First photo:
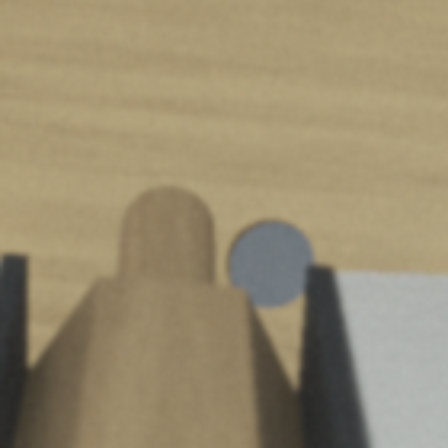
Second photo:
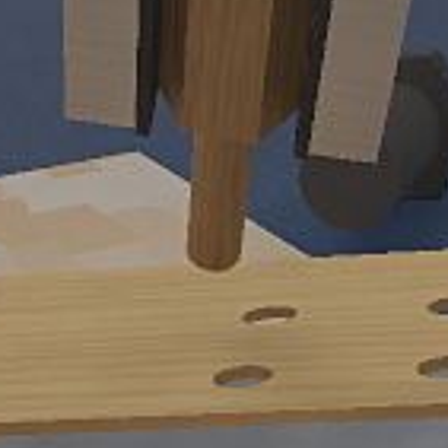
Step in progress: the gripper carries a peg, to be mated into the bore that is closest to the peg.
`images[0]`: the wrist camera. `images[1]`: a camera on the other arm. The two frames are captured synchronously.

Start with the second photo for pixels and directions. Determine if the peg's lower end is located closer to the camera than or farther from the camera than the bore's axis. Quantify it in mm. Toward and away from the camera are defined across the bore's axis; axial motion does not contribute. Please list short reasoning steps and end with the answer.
The second photo: leading end at (213, 250), bore at (269, 315)
The first photo: leading end at (167, 229), bore at (270, 263)
Let g be the gap along the axis, d the offset away from the second photo's camera, and s the offset to the right in the second photo
s ≈ -8.4 mm
In the second photo it looks 12.1 mm out along the axis: 0.95 g + 0.31 d = 12.1
In the first photo it looks 4.1 mm across the axis (down is positive): -0.71 d - 0.7 s = 4.1
Solving: g = 11.9 mm, d = 2.5 mm
So: 2.5 mm farther

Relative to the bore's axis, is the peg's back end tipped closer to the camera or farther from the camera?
Closer

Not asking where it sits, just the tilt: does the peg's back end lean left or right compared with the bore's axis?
Right

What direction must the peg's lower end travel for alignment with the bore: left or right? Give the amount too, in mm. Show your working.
Leading end at (213, 250), bore at (269, 315)
Gap along the axis ≈ 12.0 mm
Pushed straight in, it lands at (222, 316)
Its miss has a component of 47.4 px left
Scale that way ≈ 5.65 px/mm
Offset = 47.4 / 5.65 = 8.4 mm
So: 8.4 mm right
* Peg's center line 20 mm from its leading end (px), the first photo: (164, 311)
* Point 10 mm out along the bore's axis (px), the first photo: (253, 249)
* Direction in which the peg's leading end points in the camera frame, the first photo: [0.02, -0.35, 0.94]
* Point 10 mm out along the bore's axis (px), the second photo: (263, 260)
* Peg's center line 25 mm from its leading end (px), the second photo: (223, 144)
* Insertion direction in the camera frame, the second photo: [0.10, 0.88, 0.46]
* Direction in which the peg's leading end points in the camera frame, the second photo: [-0.12, 0.51, 0.85]
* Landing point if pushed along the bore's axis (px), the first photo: (193, 247)
